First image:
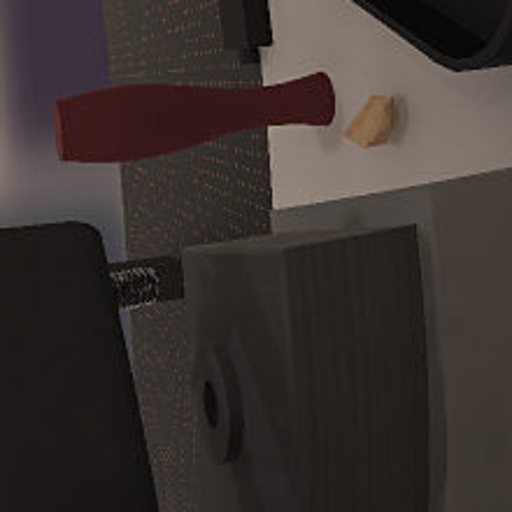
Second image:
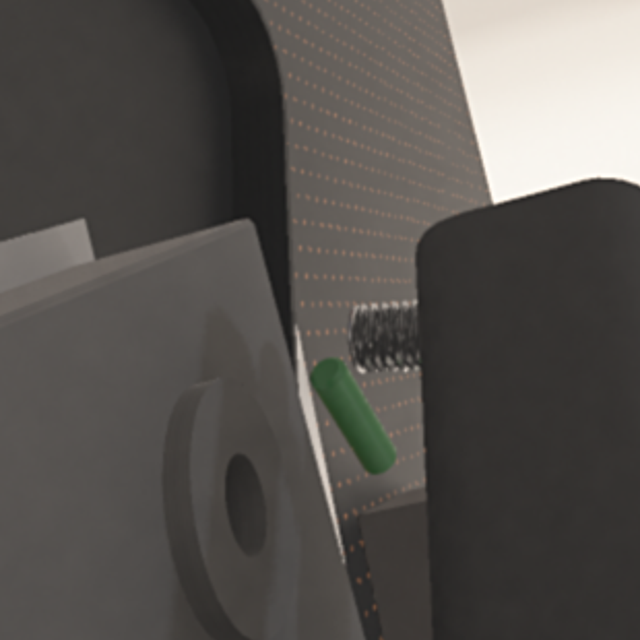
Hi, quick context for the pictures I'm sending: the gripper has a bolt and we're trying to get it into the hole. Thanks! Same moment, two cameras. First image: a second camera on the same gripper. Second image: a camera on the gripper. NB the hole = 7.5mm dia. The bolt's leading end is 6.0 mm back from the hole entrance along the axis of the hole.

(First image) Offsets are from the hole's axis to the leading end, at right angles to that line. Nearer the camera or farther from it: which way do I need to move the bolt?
Nearer the camera.
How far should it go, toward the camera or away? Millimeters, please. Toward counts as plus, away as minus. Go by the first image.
+4.0 mm
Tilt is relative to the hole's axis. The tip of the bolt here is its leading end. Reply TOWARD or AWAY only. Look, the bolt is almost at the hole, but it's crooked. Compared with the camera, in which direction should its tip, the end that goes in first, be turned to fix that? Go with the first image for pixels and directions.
TOWARD
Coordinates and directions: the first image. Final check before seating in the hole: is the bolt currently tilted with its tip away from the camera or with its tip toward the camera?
It is tilted with its tip 8.6° away from the camera.
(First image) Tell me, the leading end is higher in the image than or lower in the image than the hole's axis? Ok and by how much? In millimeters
Higher, 19.7 mm
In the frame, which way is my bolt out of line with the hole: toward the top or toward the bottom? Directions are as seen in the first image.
top
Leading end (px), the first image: (152, 284)
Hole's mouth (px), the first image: (210, 404)
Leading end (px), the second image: (357, 338)
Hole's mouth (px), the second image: (246, 504)
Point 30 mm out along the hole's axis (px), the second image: (634, 419)
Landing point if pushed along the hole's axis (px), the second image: (296, 354)
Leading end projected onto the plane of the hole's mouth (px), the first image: (188, 279)
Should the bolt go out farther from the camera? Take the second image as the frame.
No
